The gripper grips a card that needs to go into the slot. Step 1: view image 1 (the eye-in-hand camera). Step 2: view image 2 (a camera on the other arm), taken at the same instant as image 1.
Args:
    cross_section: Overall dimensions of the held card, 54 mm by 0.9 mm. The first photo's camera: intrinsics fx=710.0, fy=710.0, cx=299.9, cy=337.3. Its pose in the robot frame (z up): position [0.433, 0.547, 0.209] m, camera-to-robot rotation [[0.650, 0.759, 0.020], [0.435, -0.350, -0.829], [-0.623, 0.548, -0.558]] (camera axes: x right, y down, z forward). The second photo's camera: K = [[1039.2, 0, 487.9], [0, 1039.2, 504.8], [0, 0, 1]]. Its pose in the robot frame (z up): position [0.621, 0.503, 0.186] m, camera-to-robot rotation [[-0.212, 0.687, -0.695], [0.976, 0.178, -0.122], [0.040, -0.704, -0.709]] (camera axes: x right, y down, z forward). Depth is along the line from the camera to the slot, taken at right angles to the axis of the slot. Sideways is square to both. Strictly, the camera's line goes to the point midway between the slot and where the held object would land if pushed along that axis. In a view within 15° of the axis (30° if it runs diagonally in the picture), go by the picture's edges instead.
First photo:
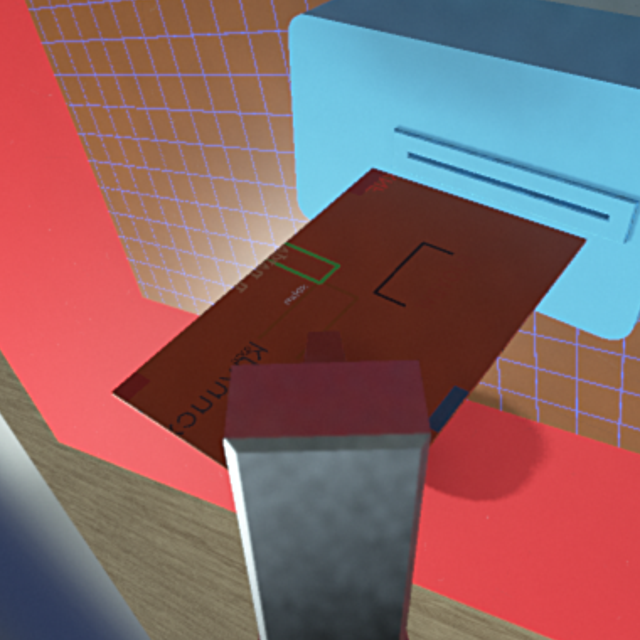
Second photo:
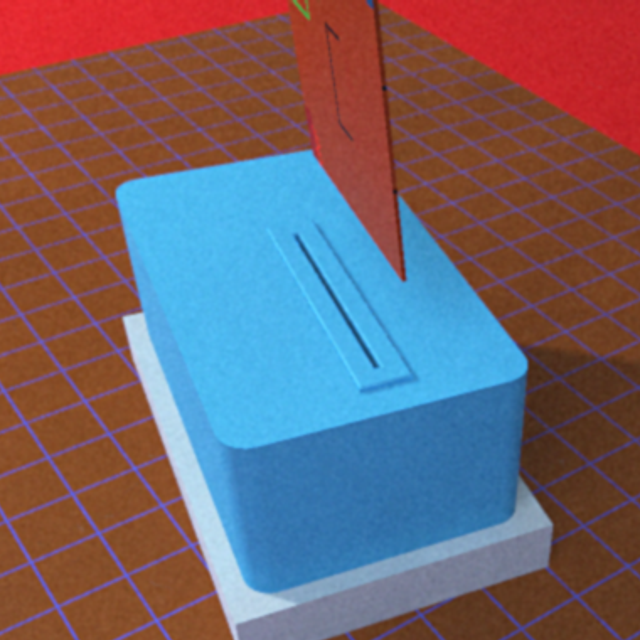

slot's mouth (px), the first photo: [500, 183]
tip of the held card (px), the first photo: [471, 201]
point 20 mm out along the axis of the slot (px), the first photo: [460, 220]
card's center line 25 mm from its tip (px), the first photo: [412, 261]
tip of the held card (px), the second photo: [356, 213]
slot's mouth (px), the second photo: [333, 295]
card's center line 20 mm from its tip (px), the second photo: [343, 120]
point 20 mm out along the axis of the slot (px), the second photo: [327, 211]
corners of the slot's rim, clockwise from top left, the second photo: [294, 236], [299, 235], [379, 363], [373, 364]
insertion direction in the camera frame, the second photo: [-0.04, 0.70, 0.71]
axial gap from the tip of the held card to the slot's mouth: 19.5 mm
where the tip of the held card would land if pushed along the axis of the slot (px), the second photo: [360, 294]
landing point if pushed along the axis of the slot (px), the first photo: [510, 166]
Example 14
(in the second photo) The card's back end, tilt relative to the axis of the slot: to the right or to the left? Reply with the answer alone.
left
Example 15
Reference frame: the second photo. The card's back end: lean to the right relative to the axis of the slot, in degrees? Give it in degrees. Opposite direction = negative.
-4.2
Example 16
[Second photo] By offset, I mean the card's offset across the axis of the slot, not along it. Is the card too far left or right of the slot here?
right
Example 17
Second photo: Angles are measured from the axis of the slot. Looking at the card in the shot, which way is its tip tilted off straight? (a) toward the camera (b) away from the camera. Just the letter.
b
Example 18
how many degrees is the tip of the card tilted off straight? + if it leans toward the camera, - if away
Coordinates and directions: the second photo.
-1.5°
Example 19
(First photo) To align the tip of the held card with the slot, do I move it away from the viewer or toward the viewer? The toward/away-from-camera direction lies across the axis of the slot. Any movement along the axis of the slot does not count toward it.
away
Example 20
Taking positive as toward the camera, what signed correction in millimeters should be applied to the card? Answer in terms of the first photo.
-5.5 mm
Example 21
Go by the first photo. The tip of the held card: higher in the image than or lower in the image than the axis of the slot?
higher
